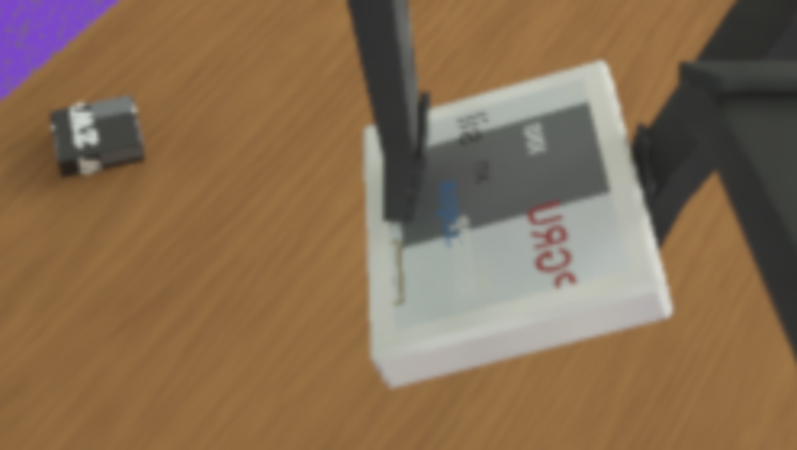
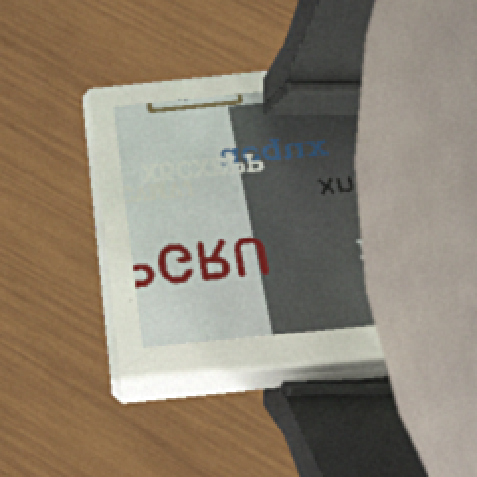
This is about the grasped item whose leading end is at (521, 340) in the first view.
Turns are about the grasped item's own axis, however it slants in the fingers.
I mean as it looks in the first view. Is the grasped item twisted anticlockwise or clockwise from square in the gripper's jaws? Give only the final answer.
anticlockwise
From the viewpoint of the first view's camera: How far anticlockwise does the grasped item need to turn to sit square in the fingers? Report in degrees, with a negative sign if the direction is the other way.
-27
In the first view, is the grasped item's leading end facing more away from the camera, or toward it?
toward
